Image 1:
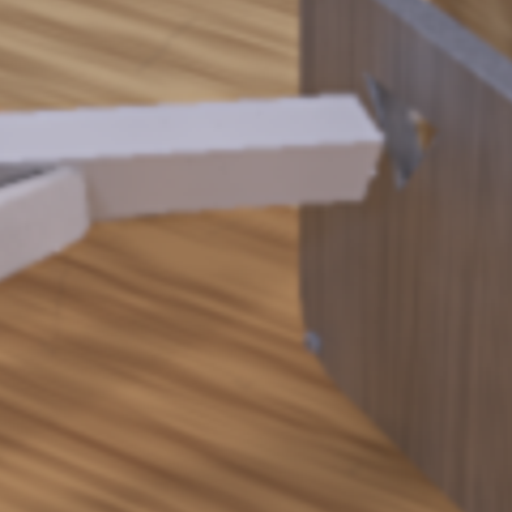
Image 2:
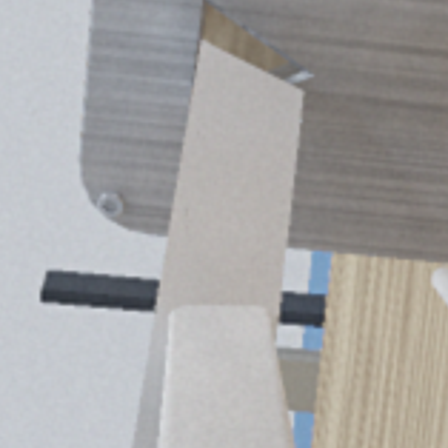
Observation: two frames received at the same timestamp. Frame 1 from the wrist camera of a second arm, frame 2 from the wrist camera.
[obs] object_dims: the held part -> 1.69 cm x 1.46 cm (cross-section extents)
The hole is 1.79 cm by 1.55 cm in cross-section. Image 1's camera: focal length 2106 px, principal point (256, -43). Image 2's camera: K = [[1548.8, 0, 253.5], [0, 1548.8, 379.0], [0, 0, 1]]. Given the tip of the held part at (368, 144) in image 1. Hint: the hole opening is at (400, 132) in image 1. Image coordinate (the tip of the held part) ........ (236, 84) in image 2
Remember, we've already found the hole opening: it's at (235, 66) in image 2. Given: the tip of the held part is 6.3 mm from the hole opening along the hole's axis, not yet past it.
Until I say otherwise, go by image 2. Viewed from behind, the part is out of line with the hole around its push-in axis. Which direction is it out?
Counterclockwise
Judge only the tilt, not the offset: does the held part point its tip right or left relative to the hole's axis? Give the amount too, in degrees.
9.5 degrees right
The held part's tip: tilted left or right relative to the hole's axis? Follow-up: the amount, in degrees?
9.5 degrees right
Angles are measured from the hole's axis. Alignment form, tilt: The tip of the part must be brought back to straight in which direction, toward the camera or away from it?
The tip must be brought back 18.0° away from the camera.
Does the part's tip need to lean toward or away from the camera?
It needs to lean away from the camera.
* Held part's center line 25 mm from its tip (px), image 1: (216, 153)
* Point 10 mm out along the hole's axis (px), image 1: (349, 152)
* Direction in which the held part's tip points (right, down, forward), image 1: [0.97, -0.04, 0.23]
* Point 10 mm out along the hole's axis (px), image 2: (237, 96)
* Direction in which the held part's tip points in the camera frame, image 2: [0.10, -0.81, 0.58]
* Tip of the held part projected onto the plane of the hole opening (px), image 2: (235, 66)
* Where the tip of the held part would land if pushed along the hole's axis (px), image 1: (401, 132)
